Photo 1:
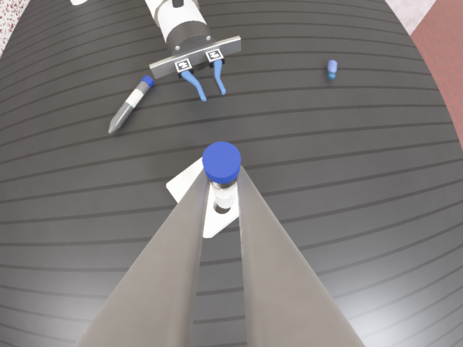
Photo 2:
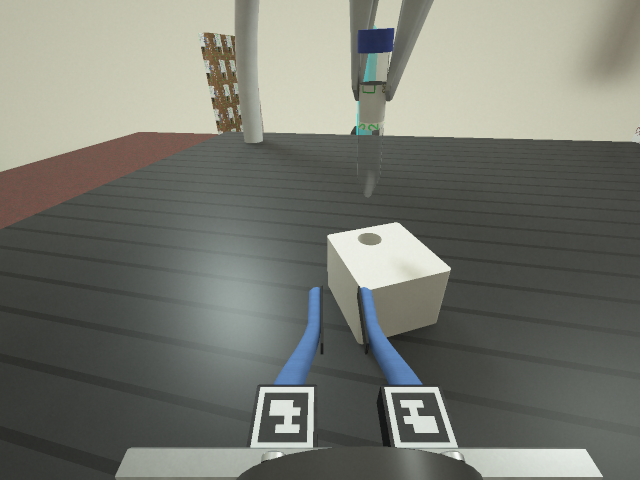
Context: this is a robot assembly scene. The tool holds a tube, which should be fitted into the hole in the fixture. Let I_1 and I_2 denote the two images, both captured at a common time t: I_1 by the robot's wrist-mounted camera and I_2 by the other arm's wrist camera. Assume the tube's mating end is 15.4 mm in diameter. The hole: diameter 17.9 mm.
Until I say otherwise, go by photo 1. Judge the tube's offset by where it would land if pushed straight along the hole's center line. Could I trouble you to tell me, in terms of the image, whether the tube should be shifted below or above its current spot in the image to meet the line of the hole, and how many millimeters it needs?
Above, 2 mm
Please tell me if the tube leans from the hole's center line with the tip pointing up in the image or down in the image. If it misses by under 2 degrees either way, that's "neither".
Down
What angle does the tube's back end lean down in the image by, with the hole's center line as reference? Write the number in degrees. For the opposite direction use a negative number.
-4
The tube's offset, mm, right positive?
4 mm
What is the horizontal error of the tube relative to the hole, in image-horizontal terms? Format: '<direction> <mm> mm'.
right 4 mm
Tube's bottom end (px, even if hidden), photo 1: [225, 202]
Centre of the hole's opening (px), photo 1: [222, 205]
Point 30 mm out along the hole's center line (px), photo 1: [220, 200]
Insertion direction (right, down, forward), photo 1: [0.00, 0.26, 0.97]
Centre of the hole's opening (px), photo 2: [369, 238]
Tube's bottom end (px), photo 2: [367, 196]
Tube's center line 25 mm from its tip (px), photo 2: [369, 161]
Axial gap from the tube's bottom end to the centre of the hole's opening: 33 mm
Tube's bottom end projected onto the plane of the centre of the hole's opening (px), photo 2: [364, 236]
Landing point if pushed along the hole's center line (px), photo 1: [226, 207]
